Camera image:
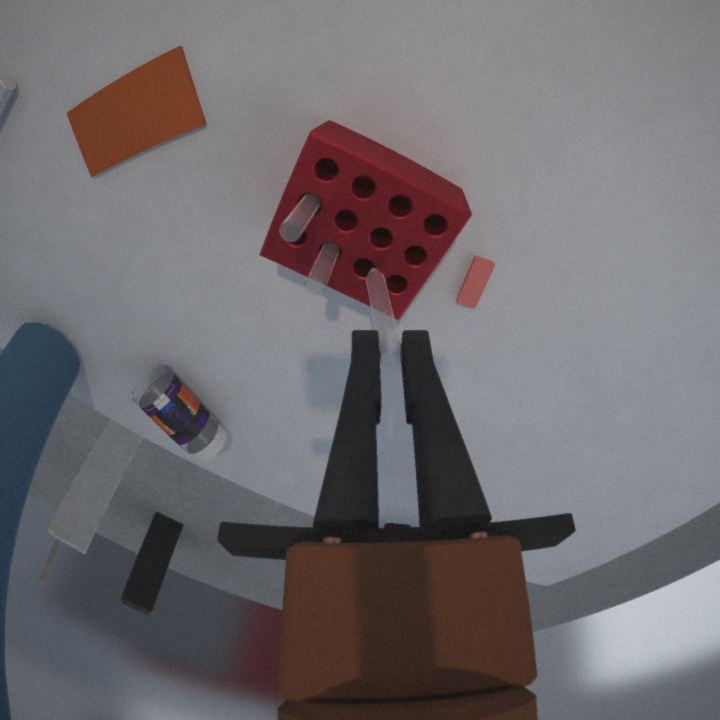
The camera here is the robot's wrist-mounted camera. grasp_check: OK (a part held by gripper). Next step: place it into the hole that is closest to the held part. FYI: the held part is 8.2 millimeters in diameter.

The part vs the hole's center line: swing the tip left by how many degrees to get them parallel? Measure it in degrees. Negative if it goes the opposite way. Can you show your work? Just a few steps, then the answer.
Tip at (373, 269)
50 mm back along its center line: (389, 345)
If it were straight, that would be at (360, 335)
The difference has a component of 30.7 px right
At about 2.79 px/mm, that's 30.7 / 2.79 = 11.0 mm
Its back end leans asin(11.0 / 50) = 13° that way, so its tip points left
So: -13
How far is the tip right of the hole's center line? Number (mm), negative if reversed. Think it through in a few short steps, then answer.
Tip at (373, 269), hole at (363, 268)
Gap along the axis ≈ 0.4 mm
Pushed straight in, it lands at (373, 269)
Its miss has a component of 9.7 px right
Scale that way ≈ 2.19 px/mm
Offset = 9.7 / 2.19 = 4.4 mm
So: 4.4
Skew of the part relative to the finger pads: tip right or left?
left
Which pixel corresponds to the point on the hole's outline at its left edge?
(352, 266)
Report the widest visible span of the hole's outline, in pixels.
22
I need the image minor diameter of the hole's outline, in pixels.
19
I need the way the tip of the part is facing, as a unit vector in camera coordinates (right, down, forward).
[-0.09, -0.71, 0.69]
